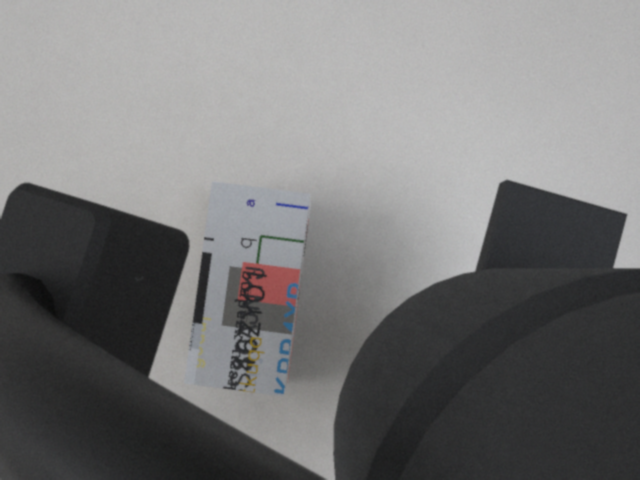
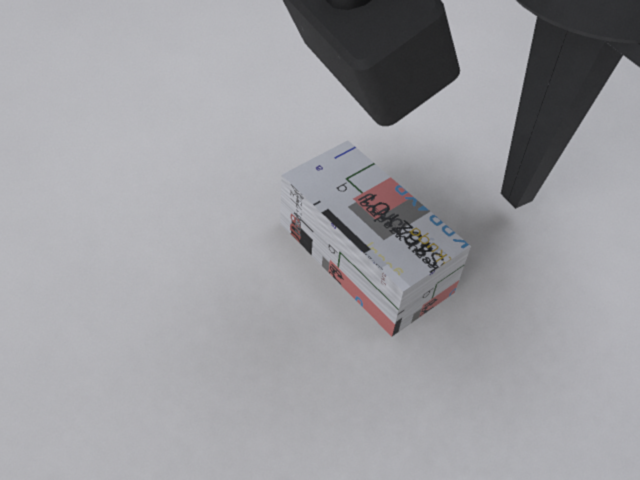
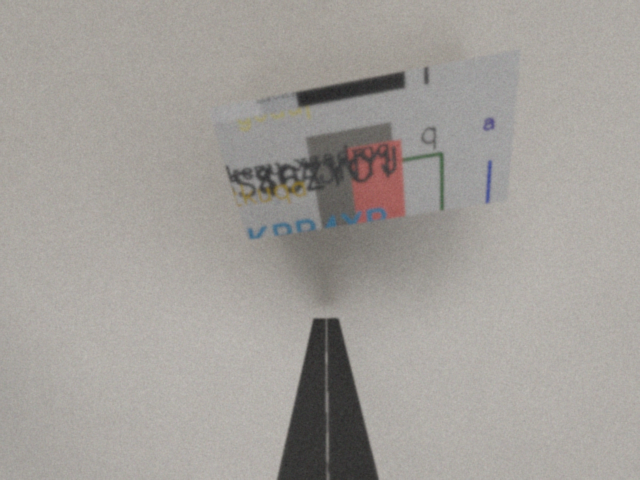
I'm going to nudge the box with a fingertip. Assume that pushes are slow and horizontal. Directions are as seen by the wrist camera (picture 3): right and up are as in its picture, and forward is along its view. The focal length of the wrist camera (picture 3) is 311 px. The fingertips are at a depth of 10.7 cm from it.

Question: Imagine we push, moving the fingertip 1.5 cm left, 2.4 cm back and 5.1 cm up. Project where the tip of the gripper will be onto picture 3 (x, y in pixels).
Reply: (270, 157)

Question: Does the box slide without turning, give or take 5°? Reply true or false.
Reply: false

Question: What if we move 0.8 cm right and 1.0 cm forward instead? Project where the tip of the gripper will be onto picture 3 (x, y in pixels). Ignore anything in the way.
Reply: (347, 318)
